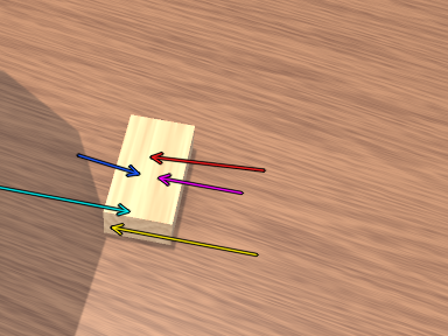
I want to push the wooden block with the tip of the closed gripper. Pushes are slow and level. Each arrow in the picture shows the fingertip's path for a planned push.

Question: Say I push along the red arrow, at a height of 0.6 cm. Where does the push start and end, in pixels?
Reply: From [263, 170] to [152, 157]

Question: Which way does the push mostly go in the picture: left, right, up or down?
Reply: left

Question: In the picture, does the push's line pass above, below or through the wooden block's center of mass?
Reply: Above it

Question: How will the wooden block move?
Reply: It slides, and turns counterclockwise by about 35° (seen from above).
